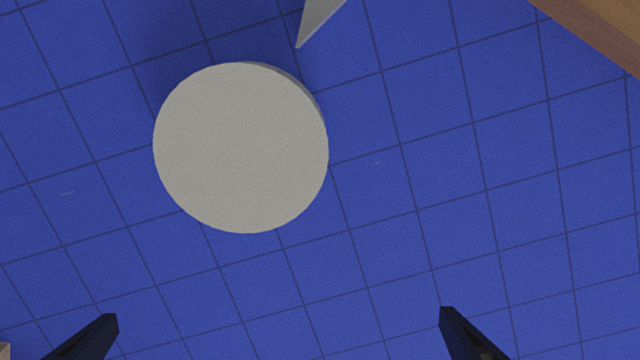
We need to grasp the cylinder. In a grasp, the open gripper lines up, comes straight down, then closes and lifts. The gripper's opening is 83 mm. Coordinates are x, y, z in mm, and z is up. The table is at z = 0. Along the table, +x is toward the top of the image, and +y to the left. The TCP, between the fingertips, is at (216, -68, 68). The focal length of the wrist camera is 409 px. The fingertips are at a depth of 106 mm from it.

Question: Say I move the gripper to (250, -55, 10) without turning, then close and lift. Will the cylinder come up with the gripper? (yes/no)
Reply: yes

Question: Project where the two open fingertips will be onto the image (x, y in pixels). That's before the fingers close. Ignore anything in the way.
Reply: (141, 143) and (366, 139)
